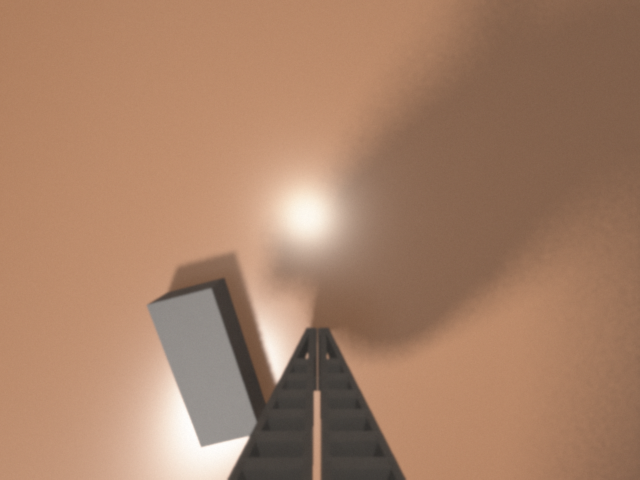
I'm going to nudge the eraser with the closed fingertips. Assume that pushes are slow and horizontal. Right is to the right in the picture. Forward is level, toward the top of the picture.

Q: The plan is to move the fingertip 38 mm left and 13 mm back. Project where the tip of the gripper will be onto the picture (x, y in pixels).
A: (219, 366)

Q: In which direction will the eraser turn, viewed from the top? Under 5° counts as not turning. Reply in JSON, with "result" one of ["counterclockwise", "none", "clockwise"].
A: {"result": "clockwise"}

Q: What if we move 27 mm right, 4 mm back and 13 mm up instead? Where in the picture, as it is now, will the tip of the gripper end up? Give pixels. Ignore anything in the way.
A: (397, 366)
